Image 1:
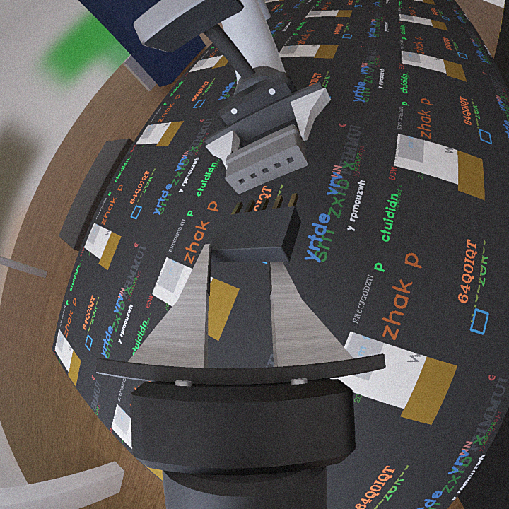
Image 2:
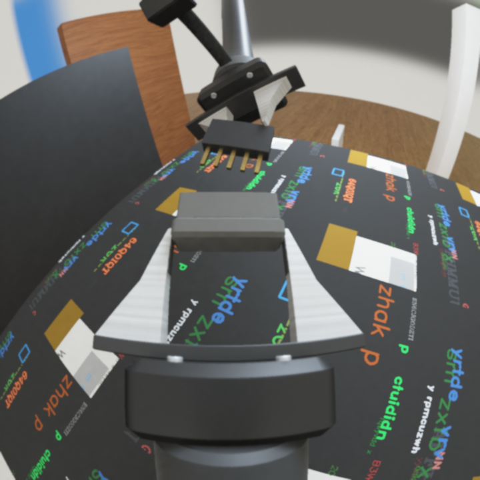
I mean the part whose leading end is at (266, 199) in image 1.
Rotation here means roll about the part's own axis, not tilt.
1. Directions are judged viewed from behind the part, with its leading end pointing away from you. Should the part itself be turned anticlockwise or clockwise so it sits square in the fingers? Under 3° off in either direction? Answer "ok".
clockwise
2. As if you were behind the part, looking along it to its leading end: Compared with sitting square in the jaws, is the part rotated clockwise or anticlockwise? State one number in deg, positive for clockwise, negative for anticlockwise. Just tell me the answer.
-30
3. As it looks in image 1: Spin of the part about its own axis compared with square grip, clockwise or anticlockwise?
anticlockwise
